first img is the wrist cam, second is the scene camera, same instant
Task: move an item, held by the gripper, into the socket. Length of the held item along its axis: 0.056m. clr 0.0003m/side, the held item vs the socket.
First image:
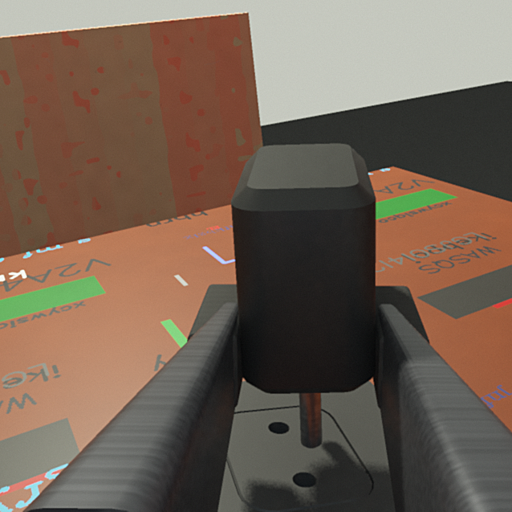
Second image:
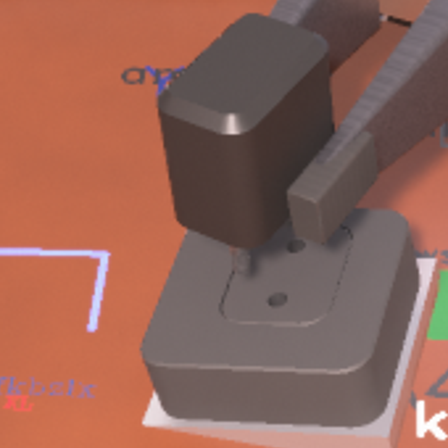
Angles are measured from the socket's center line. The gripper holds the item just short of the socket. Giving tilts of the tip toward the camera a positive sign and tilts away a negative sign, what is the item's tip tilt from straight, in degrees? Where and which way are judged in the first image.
-4°
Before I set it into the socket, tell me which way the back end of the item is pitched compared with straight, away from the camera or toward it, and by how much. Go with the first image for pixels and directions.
Toward the camera by 4°
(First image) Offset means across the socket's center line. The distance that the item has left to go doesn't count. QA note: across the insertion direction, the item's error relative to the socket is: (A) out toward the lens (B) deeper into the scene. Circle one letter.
B
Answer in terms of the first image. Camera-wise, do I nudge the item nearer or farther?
nearer
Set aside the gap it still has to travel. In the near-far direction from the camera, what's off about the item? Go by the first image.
It's too far from the camera.
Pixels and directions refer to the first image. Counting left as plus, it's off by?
-3.7 mm
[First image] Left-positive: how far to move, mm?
3.7 mm
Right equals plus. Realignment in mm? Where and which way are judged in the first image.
-3.7 mm
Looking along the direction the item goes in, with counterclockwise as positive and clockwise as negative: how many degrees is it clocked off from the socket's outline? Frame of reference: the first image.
-19°
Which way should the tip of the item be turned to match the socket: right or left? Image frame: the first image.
Left
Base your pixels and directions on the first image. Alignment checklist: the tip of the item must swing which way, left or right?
left
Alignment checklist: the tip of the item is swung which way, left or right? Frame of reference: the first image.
right
